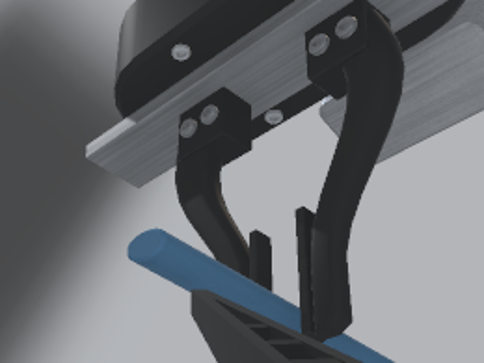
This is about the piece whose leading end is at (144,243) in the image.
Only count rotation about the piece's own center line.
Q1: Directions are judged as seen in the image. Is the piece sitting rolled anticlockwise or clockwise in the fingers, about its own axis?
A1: clockwise
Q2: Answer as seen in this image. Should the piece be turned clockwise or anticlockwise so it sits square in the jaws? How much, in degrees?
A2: 13° anticlockwise
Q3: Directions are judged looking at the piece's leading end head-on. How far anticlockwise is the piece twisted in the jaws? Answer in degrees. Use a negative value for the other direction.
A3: -13
